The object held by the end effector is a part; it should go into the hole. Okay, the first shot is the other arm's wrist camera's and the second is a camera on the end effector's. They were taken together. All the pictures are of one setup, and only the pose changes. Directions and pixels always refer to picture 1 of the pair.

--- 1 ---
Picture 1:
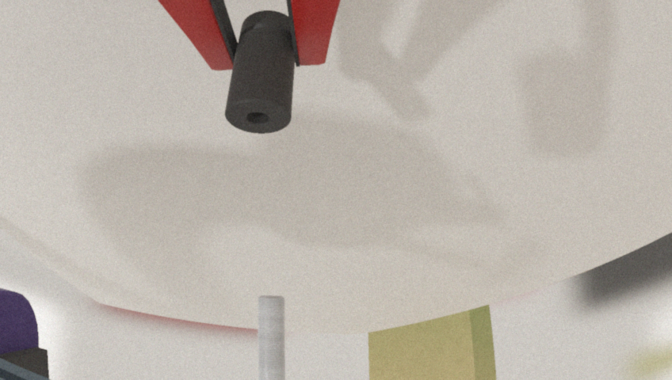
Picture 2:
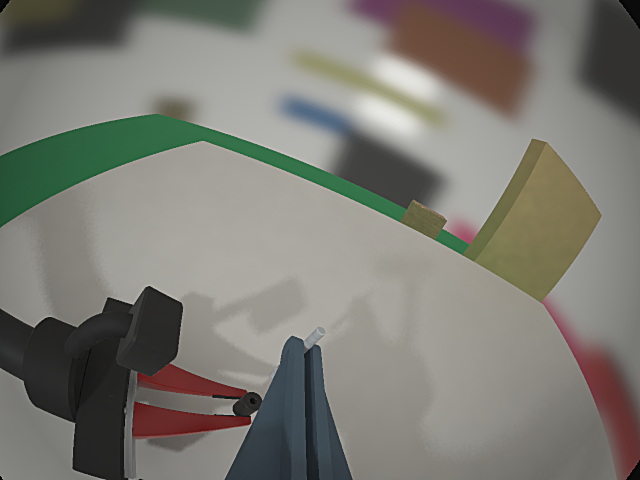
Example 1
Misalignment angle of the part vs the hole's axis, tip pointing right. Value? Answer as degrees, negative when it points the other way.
0

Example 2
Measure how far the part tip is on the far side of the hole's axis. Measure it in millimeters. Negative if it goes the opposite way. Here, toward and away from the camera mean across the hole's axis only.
-2.2

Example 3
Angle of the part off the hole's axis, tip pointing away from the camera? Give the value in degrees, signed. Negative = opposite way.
0
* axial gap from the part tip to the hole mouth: 37.3 mm

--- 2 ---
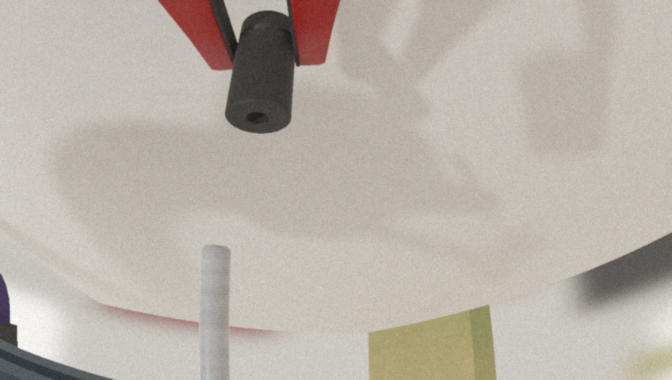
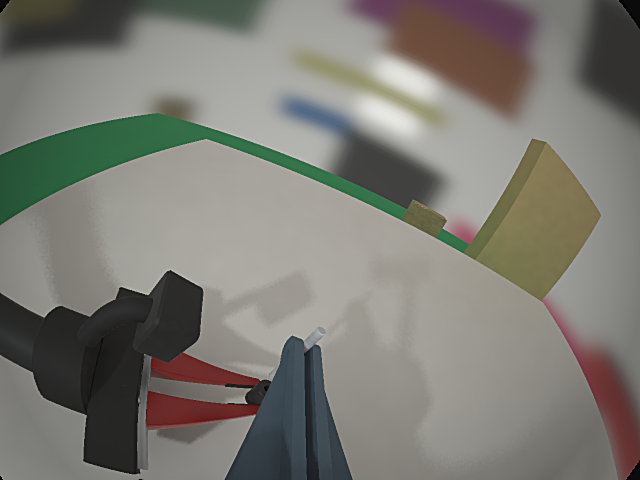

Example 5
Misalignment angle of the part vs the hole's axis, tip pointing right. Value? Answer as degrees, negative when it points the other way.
0

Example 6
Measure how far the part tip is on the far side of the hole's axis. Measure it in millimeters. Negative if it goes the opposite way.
-9.0

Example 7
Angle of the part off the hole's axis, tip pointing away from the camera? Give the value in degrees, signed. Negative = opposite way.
0
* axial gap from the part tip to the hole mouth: 29.5 mm

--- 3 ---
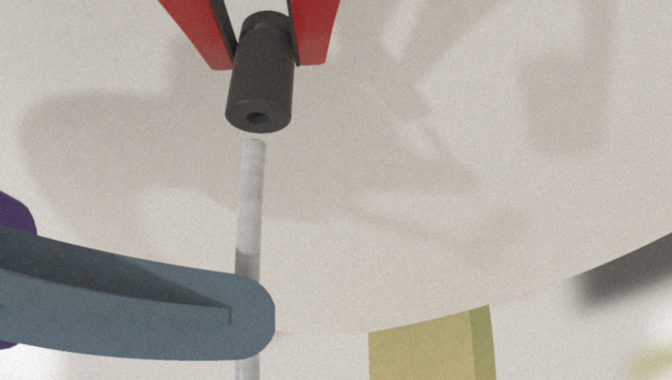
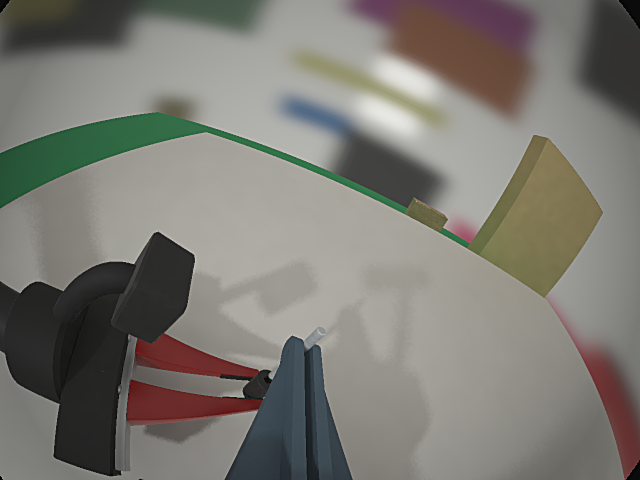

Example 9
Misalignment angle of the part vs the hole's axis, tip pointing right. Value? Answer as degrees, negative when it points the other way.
0

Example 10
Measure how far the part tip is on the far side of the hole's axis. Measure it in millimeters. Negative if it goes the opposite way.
0.0

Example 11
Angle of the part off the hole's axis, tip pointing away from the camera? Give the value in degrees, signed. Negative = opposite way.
0
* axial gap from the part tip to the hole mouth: 5.8 mm
